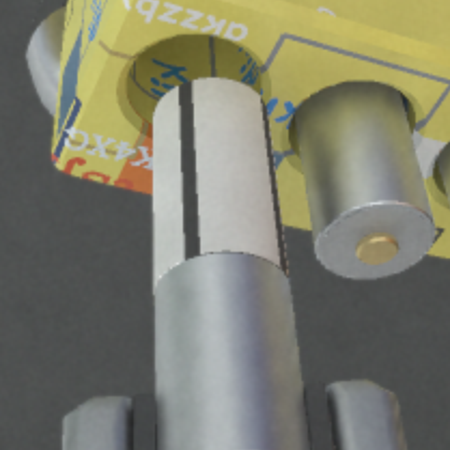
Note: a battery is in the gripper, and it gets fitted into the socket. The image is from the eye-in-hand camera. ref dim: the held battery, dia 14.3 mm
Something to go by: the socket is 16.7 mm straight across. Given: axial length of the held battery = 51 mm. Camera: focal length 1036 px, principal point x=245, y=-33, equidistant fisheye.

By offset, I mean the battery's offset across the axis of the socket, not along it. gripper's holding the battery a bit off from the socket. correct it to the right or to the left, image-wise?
to the left

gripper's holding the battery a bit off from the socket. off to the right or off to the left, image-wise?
to the right

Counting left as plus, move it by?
2 mm

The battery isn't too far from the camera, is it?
Yes, it is.

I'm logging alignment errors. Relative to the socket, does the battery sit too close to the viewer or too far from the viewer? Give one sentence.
It sits too far from the viewer.

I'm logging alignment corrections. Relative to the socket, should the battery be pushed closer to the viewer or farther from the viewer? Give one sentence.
It should be pushed closer to the viewer.
